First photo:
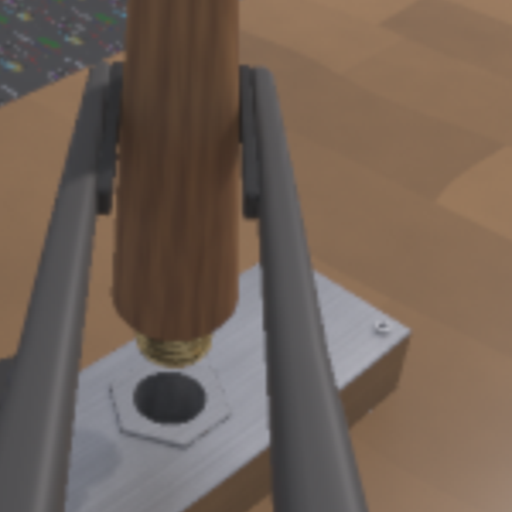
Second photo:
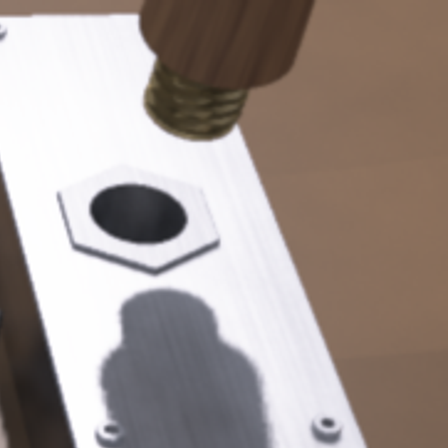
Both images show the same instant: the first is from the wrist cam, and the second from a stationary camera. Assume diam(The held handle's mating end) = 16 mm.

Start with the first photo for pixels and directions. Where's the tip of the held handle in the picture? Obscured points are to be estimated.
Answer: [173, 340]
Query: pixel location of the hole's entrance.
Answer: [169, 397]
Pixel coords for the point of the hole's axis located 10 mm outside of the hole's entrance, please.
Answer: [171, 366]
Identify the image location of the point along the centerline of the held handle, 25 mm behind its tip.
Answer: [176, 256]
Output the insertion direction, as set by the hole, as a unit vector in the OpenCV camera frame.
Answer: [-0.04, 0.87, 0.50]
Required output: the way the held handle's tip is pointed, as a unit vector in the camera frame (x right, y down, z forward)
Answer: [-0.02, 0.80, 0.60]
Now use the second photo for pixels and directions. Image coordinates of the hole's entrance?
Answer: [138, 213]
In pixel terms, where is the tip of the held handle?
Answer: [189, 111]
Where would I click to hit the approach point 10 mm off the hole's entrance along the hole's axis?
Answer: [149, 164]
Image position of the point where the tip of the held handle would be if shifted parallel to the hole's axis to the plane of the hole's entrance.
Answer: [161, 224]
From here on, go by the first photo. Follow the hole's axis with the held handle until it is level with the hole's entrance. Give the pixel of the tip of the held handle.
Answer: [169, 412]
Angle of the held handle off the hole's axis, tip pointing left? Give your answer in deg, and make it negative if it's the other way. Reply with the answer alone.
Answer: -1.0
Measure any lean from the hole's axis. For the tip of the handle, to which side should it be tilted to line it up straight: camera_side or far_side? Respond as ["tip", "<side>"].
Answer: ["tip", "camera_side"]
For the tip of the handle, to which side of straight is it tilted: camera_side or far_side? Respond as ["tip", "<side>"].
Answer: ["tip", "far_side"]
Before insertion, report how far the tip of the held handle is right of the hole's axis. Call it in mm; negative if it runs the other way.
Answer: 0.2
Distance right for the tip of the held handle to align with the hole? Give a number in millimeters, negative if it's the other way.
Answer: -0.2
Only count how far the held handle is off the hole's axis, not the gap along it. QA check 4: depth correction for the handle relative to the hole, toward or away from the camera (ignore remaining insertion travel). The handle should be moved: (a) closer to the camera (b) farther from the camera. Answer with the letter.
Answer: b
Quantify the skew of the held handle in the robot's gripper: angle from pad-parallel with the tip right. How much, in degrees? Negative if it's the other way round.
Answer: 0.0
